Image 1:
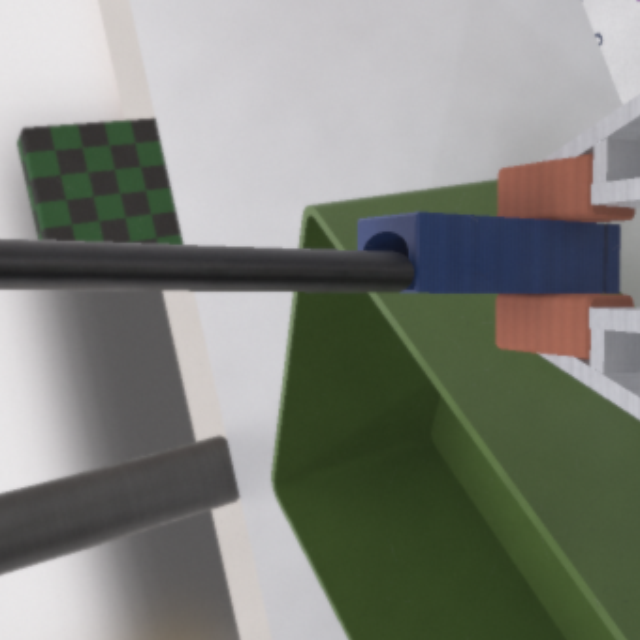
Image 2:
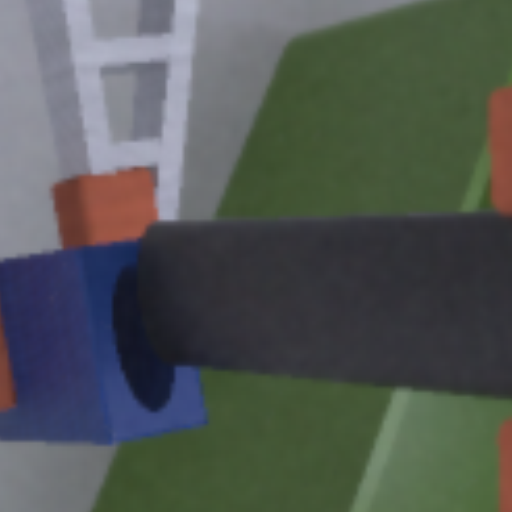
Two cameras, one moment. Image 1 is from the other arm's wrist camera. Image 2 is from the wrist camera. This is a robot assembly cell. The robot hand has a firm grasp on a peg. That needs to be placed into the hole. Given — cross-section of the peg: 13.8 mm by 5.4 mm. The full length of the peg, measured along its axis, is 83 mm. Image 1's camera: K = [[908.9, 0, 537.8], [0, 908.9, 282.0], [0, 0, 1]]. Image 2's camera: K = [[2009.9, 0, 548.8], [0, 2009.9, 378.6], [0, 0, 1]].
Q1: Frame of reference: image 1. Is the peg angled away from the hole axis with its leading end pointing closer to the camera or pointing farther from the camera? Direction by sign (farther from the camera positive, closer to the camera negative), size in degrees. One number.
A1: -3.4

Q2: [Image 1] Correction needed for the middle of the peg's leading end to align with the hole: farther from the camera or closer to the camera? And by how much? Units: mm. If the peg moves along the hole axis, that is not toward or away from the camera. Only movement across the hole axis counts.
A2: Farther, 3.8 mm

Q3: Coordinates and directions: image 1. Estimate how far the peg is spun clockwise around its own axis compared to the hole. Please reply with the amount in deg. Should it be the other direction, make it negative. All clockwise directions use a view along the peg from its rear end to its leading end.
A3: 1.1

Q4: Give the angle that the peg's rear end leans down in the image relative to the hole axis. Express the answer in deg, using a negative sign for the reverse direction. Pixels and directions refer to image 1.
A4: -0.1
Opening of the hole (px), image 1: [384, 253]
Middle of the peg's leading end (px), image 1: [392, 272]
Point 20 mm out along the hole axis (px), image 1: [235, 248]
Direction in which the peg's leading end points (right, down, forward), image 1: [0.85, 0.01, 0.52]
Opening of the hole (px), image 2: [144, 337]
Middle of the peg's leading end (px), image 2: [164, 293]
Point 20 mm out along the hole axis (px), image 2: [238, 331]
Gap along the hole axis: 0.6 mm
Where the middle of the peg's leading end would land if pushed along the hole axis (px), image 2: [162, 294]
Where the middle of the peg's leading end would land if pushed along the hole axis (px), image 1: [396, 272]
